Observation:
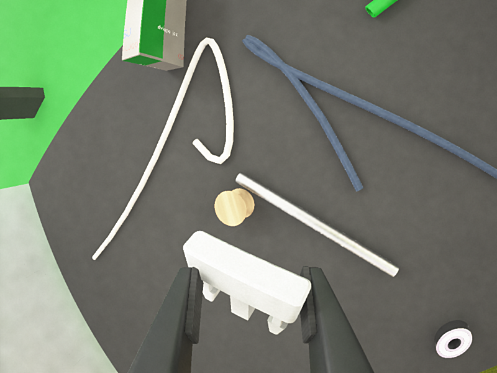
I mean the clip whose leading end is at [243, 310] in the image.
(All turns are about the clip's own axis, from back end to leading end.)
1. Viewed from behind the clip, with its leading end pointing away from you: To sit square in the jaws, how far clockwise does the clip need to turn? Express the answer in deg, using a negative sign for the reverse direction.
-29
